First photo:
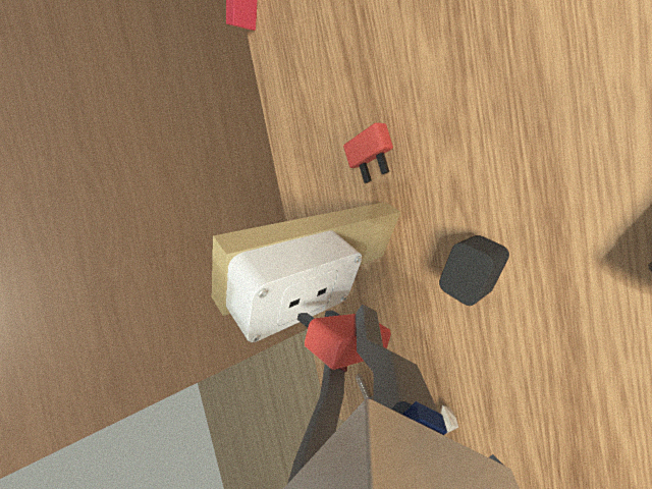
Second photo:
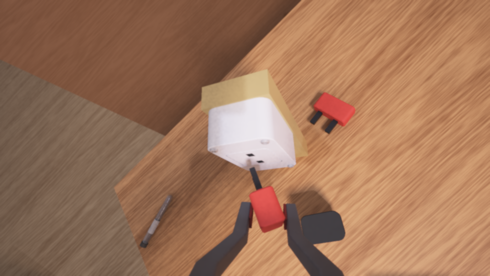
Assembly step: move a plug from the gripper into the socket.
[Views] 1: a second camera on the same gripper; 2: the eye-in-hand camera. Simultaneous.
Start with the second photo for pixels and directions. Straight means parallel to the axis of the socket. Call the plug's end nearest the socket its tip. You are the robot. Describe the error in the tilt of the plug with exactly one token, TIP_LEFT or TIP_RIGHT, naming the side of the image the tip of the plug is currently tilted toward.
TIP_LEFT

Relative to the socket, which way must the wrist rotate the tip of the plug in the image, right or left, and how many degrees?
Right, 17 degrees

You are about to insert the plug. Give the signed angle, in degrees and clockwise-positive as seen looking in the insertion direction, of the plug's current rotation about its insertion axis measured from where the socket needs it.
+18°

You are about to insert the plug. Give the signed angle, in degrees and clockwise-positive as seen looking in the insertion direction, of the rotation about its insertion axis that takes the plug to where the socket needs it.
-18°

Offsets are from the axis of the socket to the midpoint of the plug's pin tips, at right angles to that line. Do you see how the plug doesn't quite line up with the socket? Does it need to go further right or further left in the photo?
It needs to go further right.

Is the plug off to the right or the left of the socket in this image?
The left

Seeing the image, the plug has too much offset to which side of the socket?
The left

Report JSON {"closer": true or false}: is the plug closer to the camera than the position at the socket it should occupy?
{"closer": true}

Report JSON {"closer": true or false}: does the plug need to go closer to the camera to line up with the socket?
{"closer": false}

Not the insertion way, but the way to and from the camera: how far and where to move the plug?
3 mm farther from the camera

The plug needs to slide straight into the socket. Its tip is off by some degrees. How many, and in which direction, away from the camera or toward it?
7 degrees, away from the camera.

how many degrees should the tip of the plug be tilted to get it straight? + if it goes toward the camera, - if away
+7°

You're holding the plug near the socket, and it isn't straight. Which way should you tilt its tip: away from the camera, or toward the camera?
toward
